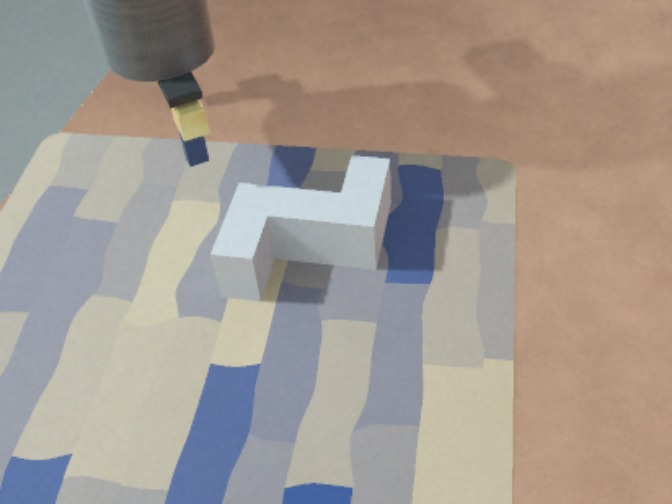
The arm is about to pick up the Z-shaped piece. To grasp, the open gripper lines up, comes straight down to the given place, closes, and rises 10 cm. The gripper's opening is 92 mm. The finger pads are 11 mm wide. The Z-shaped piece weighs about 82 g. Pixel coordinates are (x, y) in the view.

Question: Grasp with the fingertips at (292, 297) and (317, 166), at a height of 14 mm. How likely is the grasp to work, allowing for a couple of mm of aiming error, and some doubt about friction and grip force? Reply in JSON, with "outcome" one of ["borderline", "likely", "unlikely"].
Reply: {"outcome": "likely"}
